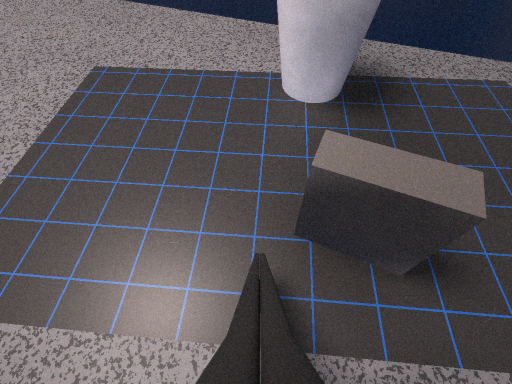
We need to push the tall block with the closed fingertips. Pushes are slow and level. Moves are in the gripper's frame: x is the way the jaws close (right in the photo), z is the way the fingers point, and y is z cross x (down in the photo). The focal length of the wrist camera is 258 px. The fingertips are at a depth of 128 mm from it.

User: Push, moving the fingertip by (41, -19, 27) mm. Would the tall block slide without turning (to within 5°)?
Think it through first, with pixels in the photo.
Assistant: The push goes from (259, 264) to (333, 207).
In the photo, it goes mostly right.
The center of mass is at (367, 210). Projected to the push's height, it's at (359, 221).
The push's line passes above the center of mass.
Pushing right, above the center of mass, turns it clockwise.
Answer: No
